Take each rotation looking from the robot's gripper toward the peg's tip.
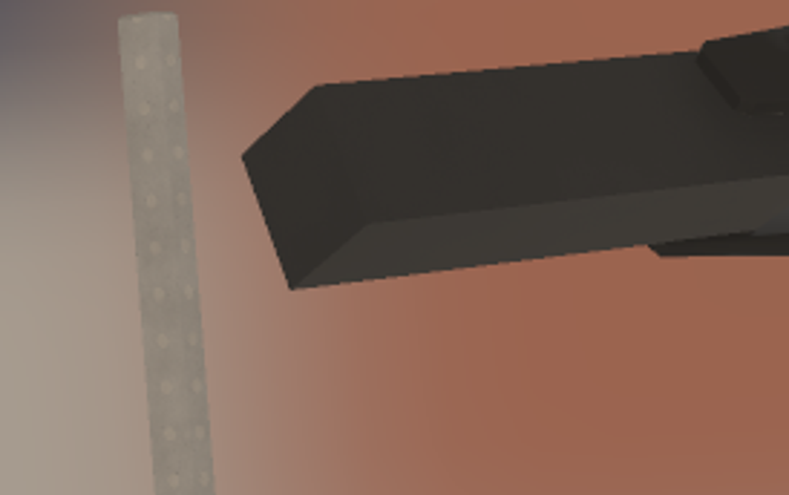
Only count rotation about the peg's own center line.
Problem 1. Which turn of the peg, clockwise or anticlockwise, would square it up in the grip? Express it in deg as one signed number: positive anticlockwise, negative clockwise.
-19.1
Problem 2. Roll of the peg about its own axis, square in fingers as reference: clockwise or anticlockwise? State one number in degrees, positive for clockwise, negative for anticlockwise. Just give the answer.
-19.1
